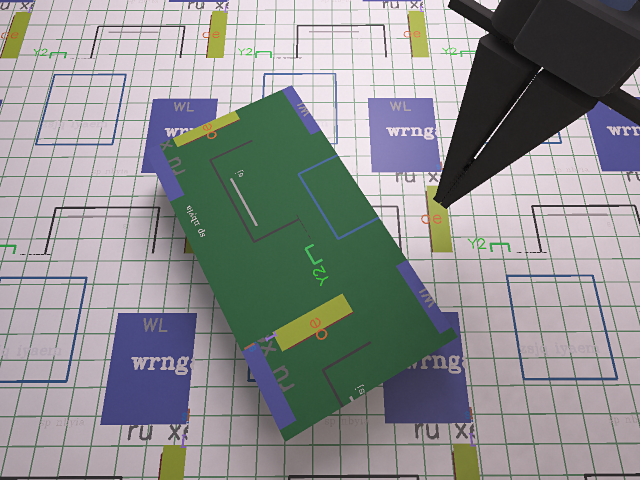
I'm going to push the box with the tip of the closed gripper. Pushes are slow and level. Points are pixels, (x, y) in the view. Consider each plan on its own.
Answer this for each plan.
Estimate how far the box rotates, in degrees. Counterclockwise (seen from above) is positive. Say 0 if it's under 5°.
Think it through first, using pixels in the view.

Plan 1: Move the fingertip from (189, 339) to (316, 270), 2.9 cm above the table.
Center of mass: (290, 246)
Looking along the push, its line passes 2.6 cm right of the center of mass.
Pushing on the right turns it counterclockwise.
Answer: 28

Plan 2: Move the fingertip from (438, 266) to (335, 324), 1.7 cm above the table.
Center of mass: (290, 246)
Looking along the push, its line passes 6.2 cm left of the center of mass.
Pushing on the left turns it clockwise.
Answer: -25

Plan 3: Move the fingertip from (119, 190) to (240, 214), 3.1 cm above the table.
Center of mass: (290, 246)
Looking along the push, its line passes 1.2 cm left of the center of mass.
Pushing on the left turns it clockwise.
Answer: -20

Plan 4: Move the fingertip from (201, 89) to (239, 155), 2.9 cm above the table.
Center of mass: (290, 246)
Looking along the push, its line passes 0.1 cm right of the center of mass.
That leaves almost no lever to turn it.
Answer: 0

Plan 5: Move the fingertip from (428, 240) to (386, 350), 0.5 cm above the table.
Center of mass: (290, 246)
Looking along the push, its line passes 8.9 cm left of the center of mass.
Pushing on the left turns it clockwise.
Answer: -18
